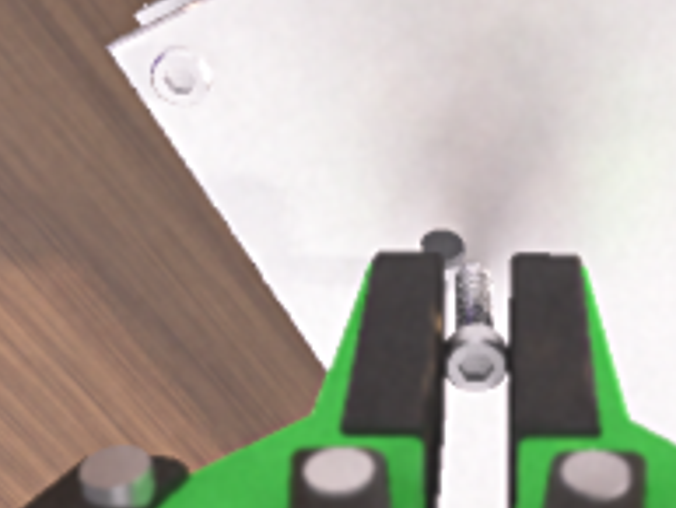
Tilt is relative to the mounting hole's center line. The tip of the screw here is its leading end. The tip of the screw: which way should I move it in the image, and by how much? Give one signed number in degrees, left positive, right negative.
-2°

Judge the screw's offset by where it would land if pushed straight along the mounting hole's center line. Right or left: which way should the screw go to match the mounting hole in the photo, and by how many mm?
Left, 3.6 mm

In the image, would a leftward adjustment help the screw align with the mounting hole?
Yes

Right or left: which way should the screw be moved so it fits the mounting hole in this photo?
left

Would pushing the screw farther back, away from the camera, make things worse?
Yes

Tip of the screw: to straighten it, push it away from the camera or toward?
Toward

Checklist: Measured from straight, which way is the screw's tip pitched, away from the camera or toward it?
The tip is pitched 3° away from the camera.
